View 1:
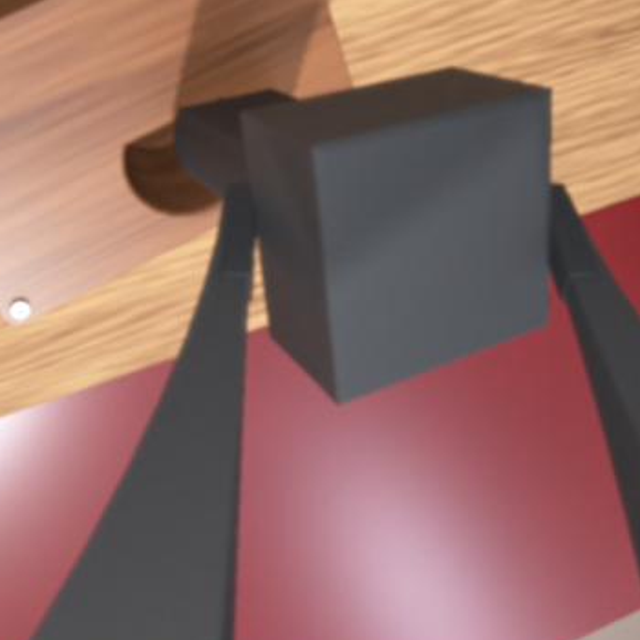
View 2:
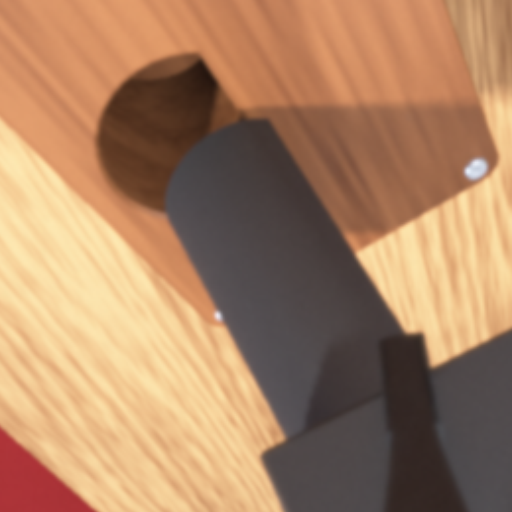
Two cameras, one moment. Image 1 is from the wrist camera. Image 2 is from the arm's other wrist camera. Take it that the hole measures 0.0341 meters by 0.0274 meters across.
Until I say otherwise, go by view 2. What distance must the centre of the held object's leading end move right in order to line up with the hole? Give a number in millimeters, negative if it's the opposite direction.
-5.9

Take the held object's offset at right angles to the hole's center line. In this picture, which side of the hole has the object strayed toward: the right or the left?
It has strayed toward the right.

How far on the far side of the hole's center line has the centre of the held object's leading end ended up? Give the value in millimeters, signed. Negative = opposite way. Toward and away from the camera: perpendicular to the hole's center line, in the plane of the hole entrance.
10.8

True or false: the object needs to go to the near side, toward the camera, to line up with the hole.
True

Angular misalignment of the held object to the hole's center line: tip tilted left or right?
Left

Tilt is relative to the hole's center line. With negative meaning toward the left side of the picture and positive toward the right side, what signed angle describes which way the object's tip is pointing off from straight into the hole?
-9°

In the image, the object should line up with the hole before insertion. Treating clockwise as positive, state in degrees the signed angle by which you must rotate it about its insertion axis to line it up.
-17°

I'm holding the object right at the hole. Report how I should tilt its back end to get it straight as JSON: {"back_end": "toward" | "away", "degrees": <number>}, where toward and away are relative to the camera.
{"back_end": "toward", "degrees": 6}

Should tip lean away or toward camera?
away
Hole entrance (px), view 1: (190, 155)
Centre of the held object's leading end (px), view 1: (231, 131)
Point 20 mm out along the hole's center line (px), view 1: (211, 189)
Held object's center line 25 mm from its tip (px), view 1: (271, 152)
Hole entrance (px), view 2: (192, 143)
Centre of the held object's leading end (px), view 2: (239, 187)
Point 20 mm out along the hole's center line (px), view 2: (215, 217)
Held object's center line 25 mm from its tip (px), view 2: (294, 279)
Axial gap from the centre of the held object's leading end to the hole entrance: 2.8 mm
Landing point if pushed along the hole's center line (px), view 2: (236, 178)
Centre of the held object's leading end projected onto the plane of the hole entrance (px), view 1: (227, 127)
